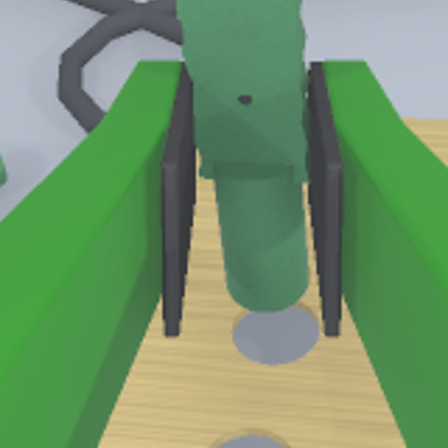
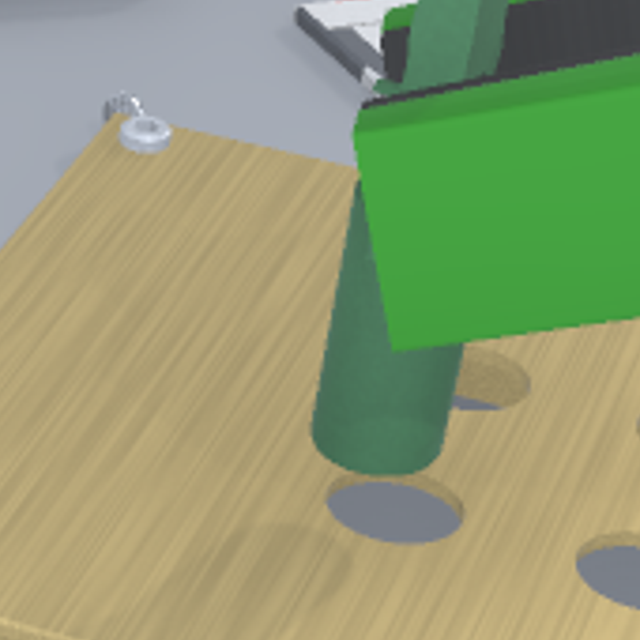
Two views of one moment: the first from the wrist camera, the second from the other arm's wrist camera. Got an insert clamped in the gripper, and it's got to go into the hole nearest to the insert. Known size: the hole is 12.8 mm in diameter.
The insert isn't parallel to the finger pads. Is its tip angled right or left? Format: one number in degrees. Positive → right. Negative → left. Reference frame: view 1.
+4
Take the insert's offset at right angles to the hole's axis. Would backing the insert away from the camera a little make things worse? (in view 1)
Yes
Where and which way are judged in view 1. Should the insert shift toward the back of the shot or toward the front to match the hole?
Toward the front
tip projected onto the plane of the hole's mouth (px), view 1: (271, 314)
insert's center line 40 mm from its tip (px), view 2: (461, 17)
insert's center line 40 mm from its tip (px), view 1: (245, 55)
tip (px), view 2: (375, 442)
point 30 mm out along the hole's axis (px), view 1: (260, 170)
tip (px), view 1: (268, 282)
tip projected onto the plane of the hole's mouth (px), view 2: (362, 503)
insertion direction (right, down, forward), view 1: [0.08, 0.85, 0.52]
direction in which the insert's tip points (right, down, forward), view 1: [0.08, 0.85, 0.52]
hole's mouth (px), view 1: (275, 329)
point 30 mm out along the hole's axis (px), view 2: (458, 206)
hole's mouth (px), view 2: (395, 505)
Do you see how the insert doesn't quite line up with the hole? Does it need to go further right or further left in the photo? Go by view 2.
It needs to go further right.
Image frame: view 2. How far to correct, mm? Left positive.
-2.9 mm
